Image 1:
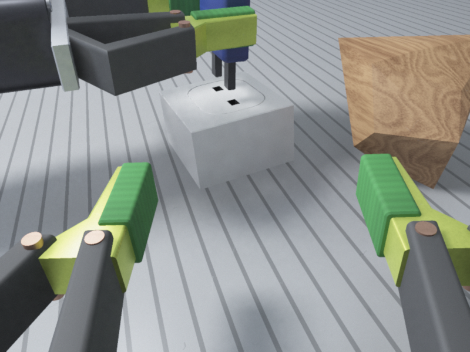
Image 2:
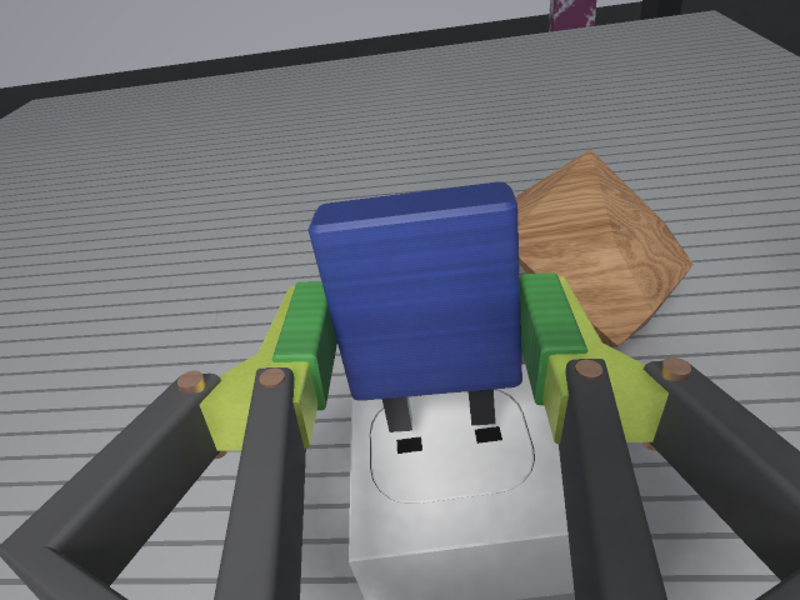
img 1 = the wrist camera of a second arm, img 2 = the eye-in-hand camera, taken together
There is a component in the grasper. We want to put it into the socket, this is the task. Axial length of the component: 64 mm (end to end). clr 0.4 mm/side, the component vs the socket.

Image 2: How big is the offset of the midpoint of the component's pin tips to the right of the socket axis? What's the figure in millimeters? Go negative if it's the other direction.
-1.3

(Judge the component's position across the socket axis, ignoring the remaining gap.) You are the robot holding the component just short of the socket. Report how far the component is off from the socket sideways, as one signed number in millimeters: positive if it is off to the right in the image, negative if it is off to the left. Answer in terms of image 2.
-1.3 mm

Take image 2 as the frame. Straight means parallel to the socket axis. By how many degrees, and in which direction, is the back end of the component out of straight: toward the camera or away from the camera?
6°, away from the camera

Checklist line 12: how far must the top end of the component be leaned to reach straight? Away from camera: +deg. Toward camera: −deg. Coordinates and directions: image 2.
-6°

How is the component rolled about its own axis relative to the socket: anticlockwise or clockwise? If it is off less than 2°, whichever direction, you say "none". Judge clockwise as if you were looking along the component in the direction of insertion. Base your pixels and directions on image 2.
clockwise
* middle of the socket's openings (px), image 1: [225, 95]
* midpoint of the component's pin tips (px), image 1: [223, 81]
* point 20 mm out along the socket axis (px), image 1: [221, 59]
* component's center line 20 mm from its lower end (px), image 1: [223, 43]
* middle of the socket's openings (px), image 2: [448, 440]
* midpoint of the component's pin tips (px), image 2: [441, 424]
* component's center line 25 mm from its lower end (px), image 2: [431, 351]
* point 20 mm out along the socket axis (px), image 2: [442, 392]
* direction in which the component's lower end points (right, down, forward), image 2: [0.14, 0.83, 0.54]
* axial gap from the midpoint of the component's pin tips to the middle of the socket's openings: 7.3 mm
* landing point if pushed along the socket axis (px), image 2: [444, 440]
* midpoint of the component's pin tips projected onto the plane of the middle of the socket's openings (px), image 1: [224, 94]
